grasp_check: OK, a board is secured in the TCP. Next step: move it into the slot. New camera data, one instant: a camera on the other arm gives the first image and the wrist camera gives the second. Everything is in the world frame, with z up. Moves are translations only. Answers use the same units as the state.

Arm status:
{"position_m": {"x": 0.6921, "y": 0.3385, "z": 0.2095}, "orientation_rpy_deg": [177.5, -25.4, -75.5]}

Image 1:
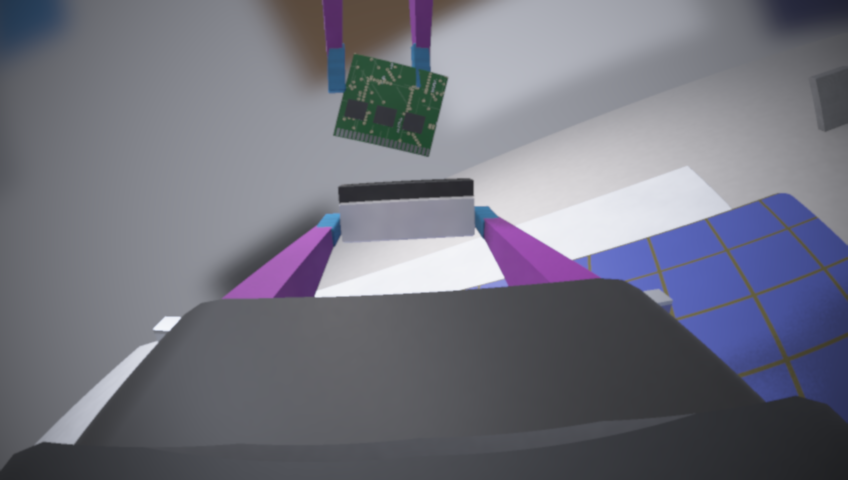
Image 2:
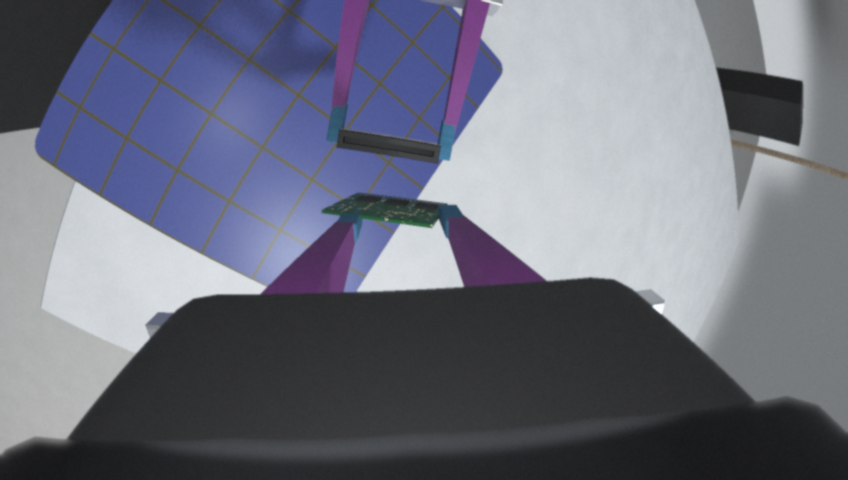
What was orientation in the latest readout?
[177.5, -25.4, -75.5]

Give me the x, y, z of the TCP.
{"x": 0.6921, "y": 0.3385, "z": 0.2095}
